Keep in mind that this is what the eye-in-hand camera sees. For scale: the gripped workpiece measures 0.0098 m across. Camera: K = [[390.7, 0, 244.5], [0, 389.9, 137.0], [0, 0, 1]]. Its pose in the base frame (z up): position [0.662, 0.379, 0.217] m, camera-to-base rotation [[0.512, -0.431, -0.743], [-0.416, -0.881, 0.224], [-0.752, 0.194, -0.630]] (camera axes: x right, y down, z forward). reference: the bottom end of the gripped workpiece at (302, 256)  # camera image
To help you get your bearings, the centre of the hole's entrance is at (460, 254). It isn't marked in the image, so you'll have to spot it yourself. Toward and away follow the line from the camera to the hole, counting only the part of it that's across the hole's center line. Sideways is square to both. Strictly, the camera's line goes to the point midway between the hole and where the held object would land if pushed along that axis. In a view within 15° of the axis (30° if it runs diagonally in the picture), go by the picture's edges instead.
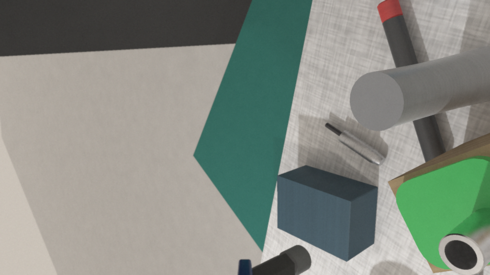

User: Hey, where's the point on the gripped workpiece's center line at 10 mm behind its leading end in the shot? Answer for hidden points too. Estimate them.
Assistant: (284, 266)

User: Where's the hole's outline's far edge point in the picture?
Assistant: (449, 261)

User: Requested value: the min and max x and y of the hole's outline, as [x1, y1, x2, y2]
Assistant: [444, 240, 477, 269]

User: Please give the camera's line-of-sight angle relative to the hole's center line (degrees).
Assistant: 33.4

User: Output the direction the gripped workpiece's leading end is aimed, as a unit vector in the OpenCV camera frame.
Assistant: [0.75, -0.15, 0.64]

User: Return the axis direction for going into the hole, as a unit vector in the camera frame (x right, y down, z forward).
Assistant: [0.75, -0.19, 0.63]

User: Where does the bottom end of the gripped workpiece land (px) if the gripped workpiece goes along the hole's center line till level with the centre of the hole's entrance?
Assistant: (352, 227)

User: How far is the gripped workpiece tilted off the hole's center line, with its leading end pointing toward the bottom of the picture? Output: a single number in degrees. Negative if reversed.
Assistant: 1.6

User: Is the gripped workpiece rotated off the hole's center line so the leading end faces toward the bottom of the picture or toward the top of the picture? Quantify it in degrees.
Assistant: 1.6° down

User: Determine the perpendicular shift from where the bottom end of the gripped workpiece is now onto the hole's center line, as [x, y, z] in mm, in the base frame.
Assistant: [38.4, -20.7, 0.0]

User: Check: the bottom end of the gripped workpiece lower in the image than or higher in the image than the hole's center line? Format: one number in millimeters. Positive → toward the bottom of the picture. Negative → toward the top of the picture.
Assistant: -29.8

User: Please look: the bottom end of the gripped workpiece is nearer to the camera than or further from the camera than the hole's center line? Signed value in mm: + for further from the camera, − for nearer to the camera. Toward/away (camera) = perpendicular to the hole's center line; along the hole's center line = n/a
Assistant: 31.9

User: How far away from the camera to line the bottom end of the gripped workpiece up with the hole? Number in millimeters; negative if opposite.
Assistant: -31.9

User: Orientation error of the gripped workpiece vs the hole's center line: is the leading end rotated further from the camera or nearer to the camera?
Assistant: Further

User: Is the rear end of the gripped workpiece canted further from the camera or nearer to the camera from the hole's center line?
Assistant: Nearer

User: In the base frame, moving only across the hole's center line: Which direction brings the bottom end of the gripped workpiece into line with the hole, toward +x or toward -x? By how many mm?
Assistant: 38.4 mm +x

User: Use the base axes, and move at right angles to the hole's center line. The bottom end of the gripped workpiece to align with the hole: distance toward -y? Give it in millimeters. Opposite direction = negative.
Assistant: 20.7

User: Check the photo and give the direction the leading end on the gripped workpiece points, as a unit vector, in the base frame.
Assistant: [-0.03, -0.04, -1.00]

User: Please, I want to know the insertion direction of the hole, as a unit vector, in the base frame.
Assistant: [0.00, 0.00, -1.00]
